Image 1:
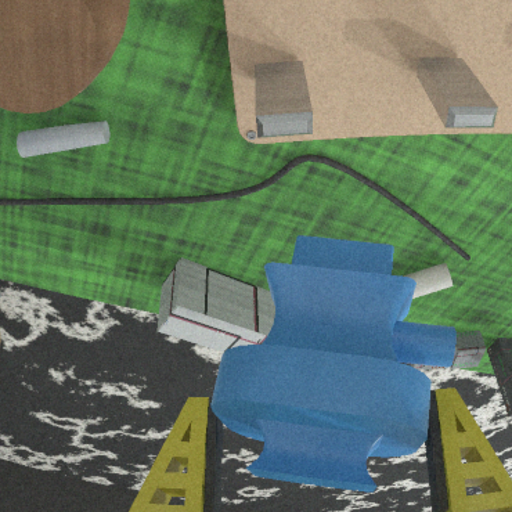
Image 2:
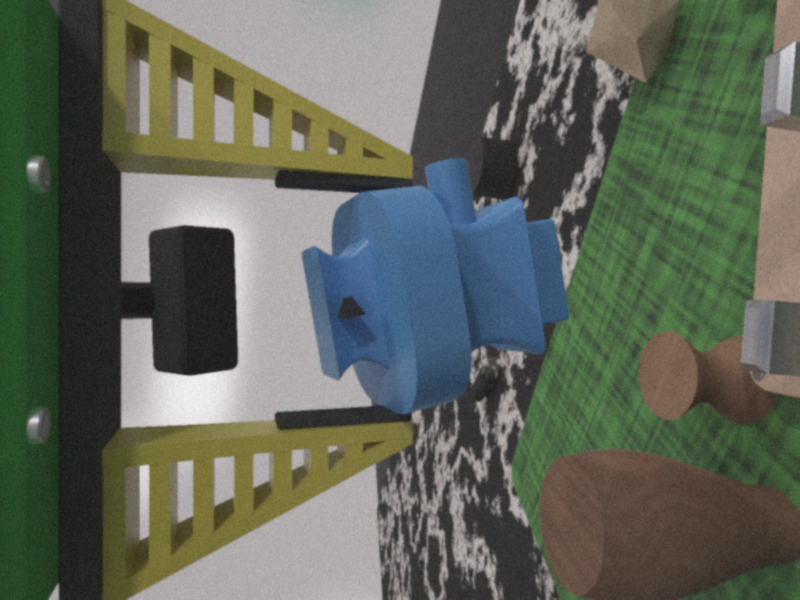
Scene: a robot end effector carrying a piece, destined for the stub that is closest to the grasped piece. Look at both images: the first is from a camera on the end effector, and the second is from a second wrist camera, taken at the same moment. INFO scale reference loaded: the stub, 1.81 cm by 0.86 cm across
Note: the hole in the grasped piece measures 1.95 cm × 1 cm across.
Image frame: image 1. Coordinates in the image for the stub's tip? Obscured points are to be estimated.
(285, 128)
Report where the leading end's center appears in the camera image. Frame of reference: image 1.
(344, 254)
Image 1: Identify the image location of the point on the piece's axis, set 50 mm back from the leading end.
(314, 463)
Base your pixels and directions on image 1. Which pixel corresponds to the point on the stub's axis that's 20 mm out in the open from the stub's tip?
(289, 165)
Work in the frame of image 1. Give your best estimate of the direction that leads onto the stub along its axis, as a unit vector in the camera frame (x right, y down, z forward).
[-0.11, -0.75, 0.65]
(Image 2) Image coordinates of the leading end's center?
(544, 271)
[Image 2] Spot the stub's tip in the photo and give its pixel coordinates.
(750, 335)
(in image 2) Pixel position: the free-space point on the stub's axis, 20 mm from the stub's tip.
(679, 329)
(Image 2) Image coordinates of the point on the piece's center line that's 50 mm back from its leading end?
(337, 310)
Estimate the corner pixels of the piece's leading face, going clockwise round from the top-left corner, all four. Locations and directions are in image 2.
(520, 226), (555, 218), (570, 319), (534, 318)
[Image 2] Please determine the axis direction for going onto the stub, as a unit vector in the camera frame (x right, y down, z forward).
[0.98, 0.08, 0.18]
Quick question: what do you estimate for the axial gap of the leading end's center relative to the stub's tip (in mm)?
56.6 mm
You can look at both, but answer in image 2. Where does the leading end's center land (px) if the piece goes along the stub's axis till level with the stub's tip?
(755, 291)
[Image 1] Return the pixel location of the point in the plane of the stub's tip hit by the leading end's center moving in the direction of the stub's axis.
(319, 127)
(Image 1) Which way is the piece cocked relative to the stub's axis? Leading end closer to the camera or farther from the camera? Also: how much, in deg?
Closer, 11°
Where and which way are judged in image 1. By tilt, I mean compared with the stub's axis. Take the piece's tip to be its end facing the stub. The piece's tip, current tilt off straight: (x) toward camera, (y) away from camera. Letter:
x
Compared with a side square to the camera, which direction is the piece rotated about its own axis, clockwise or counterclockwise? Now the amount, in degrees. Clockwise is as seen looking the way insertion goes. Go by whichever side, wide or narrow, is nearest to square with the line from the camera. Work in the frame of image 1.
Counterclockwise, 4°
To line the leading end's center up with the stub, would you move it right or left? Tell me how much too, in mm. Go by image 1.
Left, 10.9 mm
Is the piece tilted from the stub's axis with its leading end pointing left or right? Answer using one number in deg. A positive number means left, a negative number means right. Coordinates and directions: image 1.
-15
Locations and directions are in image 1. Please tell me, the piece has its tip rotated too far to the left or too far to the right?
Too far to the right.
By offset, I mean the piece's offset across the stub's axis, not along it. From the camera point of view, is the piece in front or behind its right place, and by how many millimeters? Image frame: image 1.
Behind, 1.6 mm
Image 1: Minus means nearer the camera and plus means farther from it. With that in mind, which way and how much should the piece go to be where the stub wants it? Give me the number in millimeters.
-1.6 mm
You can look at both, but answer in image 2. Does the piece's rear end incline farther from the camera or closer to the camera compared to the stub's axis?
Closer
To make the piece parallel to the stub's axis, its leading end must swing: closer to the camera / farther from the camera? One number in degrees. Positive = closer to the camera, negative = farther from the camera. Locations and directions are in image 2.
13
